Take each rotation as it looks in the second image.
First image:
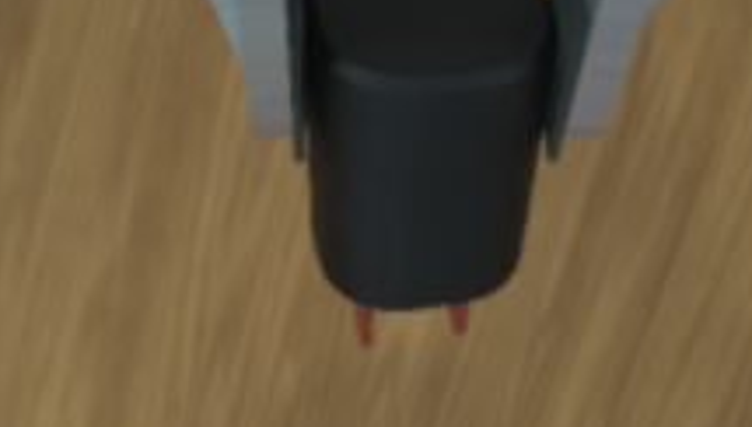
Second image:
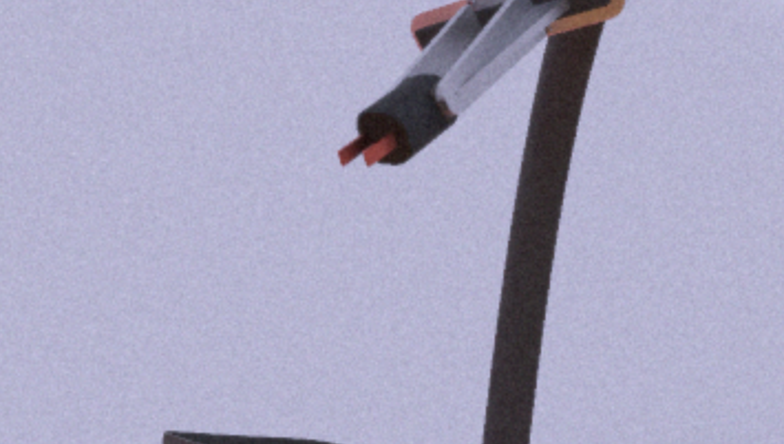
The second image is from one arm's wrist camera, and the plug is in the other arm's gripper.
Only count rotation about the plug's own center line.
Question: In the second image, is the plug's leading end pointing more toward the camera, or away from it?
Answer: toward
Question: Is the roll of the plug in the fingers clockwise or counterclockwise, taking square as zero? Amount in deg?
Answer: clockwise, 9°
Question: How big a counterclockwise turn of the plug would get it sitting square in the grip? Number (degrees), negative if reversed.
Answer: 9
